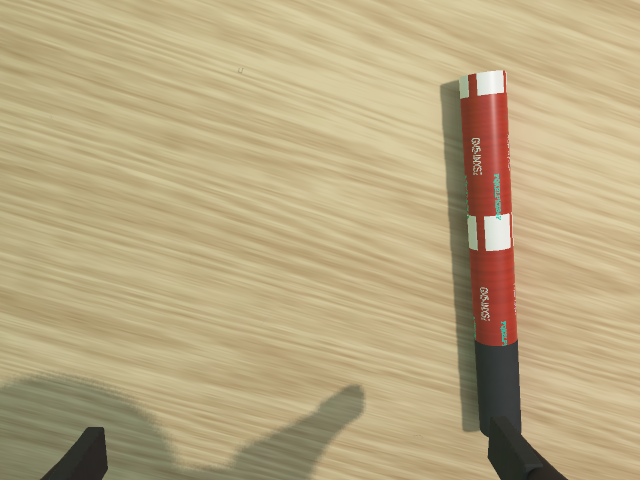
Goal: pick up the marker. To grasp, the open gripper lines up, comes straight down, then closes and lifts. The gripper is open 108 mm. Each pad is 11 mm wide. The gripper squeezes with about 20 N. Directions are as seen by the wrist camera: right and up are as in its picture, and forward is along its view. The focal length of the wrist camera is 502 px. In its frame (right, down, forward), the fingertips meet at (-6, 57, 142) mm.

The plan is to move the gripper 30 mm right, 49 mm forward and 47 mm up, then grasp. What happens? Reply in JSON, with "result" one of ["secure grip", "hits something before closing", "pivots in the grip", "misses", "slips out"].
{"result": "secure grip"}
